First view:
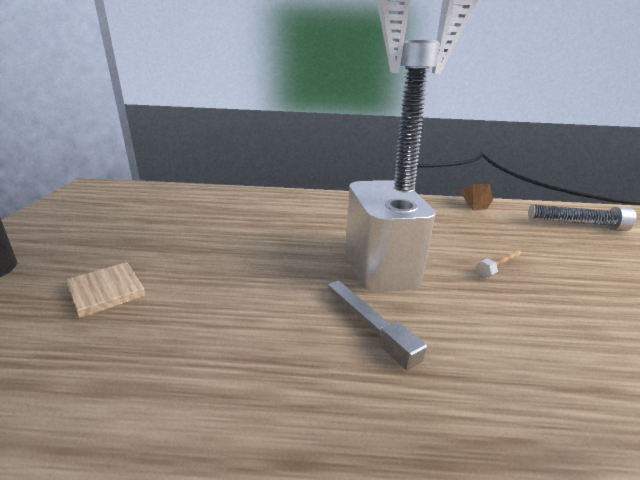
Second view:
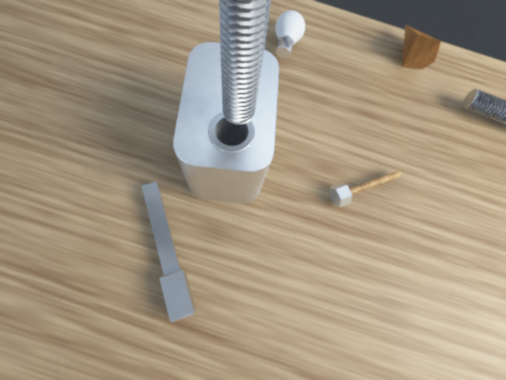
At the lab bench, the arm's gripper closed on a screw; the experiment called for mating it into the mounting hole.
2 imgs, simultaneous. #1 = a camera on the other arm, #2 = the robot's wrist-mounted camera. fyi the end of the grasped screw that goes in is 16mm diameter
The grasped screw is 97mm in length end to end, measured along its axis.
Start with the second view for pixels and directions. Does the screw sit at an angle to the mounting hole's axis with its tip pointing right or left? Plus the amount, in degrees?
right, 1 degree

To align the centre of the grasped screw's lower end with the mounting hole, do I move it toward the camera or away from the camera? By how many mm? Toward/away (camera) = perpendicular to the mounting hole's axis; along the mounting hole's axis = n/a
toward, 5.4 mm

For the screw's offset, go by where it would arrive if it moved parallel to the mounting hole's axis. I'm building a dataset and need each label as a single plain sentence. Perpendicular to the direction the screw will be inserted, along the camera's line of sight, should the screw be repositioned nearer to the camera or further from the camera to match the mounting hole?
It should be repositioned nearer to the camera.

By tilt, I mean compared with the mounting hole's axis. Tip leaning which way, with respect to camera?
Toward the camera.

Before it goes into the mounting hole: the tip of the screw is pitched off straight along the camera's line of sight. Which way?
Toward the lens
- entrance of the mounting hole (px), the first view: (401, 204)
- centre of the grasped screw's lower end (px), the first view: (404, 189)
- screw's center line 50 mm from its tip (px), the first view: (411, 118)
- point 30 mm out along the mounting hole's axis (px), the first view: (407, 164)
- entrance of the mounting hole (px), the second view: (231, 130)
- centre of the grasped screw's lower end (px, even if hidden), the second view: (238, 111)
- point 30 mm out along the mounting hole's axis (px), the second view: (233, 94)
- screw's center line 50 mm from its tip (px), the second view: (244, 14)
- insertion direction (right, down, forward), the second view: [-0.09, 0.30, 0.95]
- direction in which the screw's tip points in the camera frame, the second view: [-0.08, 0.36, 0.93]
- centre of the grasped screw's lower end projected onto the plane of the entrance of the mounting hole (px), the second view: (238, 121)
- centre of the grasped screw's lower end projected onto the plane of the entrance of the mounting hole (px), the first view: (402, 201)

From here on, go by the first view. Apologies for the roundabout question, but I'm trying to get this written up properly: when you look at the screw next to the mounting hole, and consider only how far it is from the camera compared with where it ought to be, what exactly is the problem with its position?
It's too far from the camera

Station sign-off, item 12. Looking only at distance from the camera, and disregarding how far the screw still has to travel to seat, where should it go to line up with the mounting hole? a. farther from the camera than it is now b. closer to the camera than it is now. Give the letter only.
b
